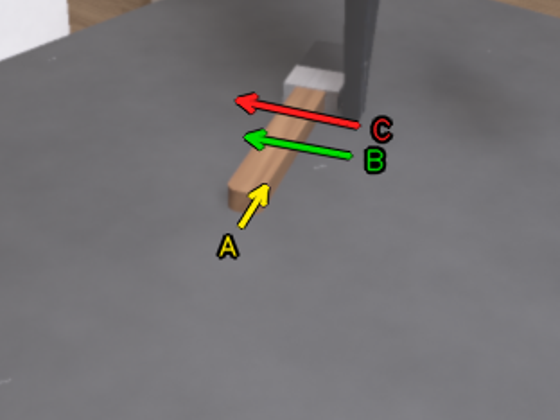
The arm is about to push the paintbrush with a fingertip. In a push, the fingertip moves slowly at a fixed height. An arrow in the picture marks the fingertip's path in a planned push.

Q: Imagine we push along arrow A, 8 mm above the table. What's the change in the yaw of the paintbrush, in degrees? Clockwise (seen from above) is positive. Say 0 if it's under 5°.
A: 0
